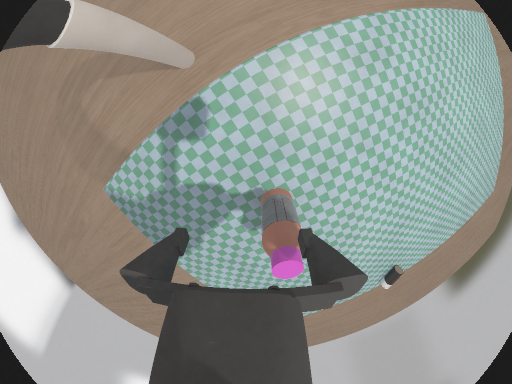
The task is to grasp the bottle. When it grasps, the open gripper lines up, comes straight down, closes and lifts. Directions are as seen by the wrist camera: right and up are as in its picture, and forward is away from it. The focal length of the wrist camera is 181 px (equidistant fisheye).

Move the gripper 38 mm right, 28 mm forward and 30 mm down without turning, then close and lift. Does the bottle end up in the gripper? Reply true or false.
true

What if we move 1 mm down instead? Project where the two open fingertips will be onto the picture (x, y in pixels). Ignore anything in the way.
(188, 235) and (298, 236)

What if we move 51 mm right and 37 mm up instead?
(258, 181) and (361, 182)

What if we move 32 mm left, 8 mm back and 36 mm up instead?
(145, 183) and (252, 181)

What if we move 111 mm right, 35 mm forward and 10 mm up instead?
(323, 214) and (387, 210)

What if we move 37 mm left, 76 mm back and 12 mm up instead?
(65, 232) and (230, 256)

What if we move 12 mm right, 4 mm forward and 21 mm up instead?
(204, 204) and (312, 204)

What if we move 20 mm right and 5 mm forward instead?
(216, 233) and (322, 231)

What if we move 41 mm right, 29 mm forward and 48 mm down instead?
(247, 277) and (329, 273)
